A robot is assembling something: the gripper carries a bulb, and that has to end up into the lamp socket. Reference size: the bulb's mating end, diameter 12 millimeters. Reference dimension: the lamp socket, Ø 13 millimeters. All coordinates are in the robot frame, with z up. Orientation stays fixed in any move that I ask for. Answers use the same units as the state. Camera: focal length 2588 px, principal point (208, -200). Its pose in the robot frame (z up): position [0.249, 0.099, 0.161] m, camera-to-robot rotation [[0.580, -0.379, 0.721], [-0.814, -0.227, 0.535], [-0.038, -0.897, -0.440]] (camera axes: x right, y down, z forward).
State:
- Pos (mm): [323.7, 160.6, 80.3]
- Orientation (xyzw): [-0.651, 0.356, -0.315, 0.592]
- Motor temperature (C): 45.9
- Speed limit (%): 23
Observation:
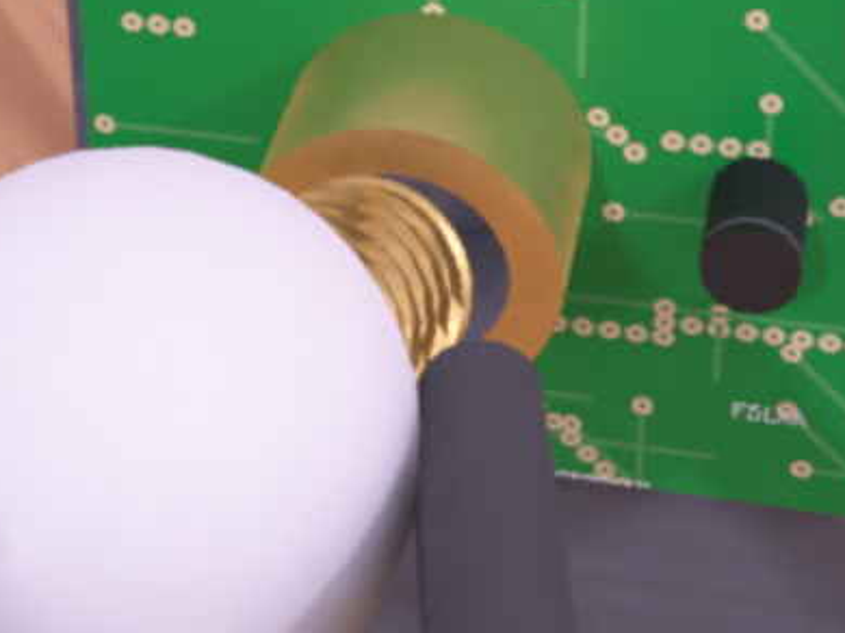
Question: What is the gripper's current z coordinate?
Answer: 80.3 mm
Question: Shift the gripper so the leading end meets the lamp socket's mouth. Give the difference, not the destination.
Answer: [6.1, 2.5, -4.2]
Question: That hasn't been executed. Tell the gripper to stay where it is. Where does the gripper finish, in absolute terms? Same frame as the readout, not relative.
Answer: [323.7, 160.6, 80.3]
